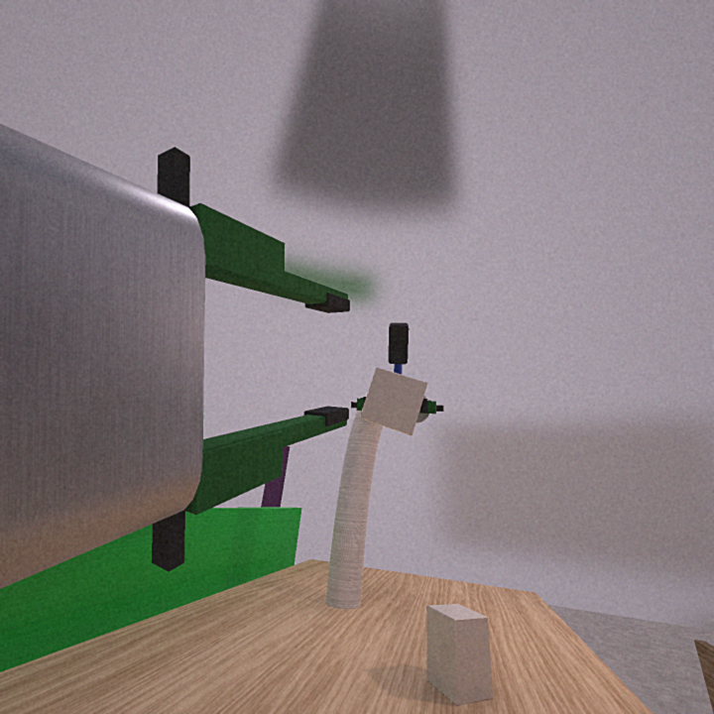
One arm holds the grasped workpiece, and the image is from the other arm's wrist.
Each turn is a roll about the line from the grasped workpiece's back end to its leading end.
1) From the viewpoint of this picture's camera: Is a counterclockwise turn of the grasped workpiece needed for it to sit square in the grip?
yes

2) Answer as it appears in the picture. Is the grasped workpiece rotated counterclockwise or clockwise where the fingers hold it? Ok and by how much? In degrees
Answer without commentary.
16° clockwise

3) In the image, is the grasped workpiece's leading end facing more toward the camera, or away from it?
toward

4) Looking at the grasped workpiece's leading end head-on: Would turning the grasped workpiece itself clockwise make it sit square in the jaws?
no
